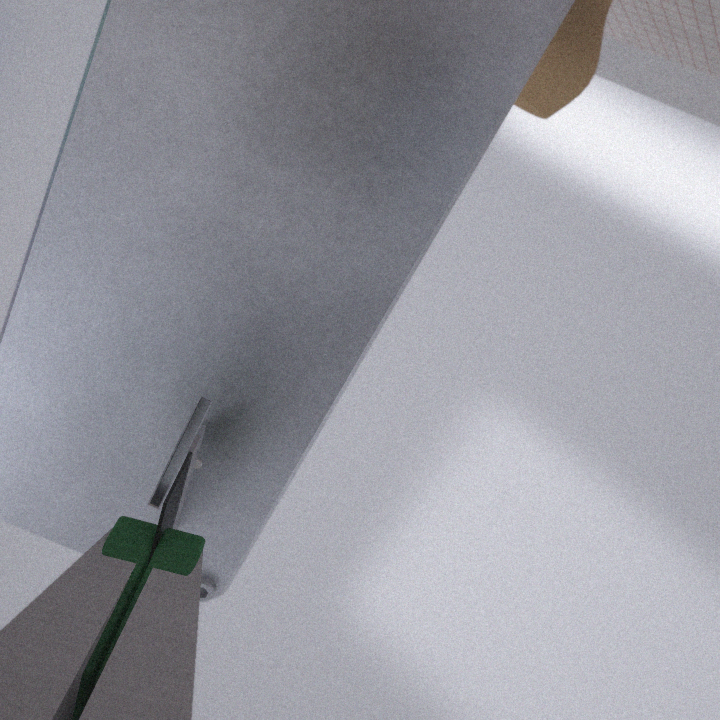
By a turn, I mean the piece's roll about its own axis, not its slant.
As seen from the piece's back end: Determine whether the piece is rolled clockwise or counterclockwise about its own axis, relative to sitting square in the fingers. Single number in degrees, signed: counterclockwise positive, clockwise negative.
0
